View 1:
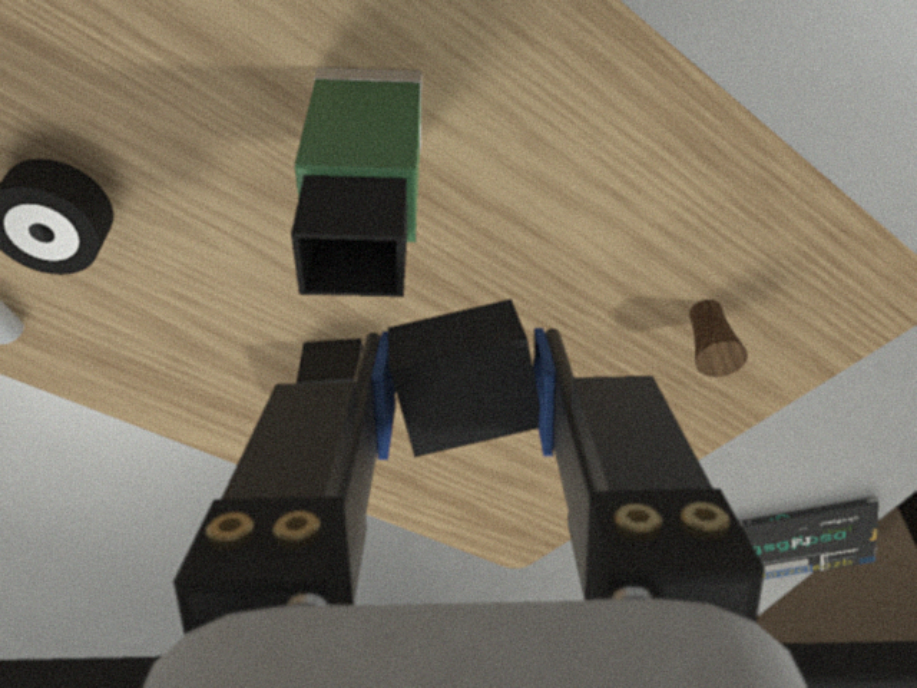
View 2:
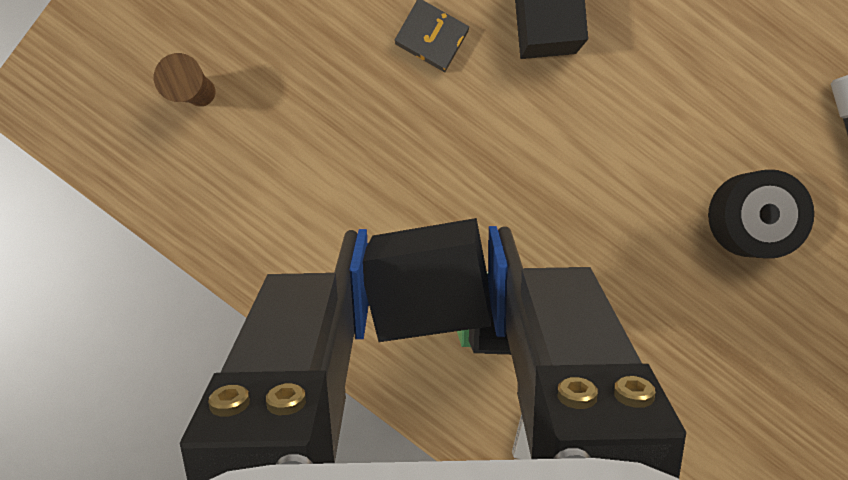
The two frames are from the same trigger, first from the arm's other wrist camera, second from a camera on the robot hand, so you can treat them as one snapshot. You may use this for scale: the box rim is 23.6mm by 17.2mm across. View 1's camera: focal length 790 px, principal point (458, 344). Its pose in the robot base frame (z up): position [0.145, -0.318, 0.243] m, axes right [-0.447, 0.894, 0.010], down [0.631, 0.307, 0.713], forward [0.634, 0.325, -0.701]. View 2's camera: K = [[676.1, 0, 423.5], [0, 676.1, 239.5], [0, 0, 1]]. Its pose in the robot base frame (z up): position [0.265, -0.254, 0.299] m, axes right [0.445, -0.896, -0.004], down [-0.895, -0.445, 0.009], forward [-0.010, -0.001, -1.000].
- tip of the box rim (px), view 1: (349, 266)
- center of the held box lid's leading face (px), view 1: (459, 354)
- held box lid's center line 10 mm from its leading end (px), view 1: (463, 376)
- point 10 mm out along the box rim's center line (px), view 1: (345, 297)
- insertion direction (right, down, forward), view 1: [-0.01, -0.71, 0.70]
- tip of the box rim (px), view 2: (516, 324)
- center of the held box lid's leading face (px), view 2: (432, 264)
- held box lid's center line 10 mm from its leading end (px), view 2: (428, 278)
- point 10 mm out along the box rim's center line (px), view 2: (521, 329)
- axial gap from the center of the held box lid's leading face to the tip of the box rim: 10 mm
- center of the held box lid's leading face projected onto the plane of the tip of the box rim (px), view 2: (431, 262)
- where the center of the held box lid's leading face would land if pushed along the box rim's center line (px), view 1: (458, 323)
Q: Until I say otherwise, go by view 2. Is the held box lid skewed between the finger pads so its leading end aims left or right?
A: right
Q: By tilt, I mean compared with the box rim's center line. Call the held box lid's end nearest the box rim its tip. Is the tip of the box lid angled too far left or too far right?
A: Too far right
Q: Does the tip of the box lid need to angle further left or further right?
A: Further left
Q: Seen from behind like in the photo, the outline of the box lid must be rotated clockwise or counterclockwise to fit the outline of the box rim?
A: clockwise
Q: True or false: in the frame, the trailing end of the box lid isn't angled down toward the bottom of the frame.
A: False
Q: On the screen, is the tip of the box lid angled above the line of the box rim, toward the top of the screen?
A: Yes
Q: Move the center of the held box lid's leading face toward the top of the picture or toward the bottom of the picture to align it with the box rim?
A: down
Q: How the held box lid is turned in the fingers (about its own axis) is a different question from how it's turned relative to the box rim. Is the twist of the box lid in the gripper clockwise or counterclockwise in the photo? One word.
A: counterclockwise
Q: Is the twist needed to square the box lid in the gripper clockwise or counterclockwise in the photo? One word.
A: clockwise
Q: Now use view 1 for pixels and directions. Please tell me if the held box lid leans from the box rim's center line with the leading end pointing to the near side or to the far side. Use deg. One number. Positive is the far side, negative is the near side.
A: +19
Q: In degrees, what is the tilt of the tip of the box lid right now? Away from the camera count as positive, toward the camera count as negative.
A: +19°
